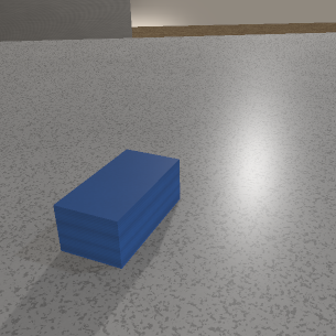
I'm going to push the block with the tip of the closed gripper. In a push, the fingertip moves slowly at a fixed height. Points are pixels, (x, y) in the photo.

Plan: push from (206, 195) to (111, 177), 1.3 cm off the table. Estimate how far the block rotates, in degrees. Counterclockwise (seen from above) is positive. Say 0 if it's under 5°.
63

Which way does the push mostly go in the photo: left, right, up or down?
left
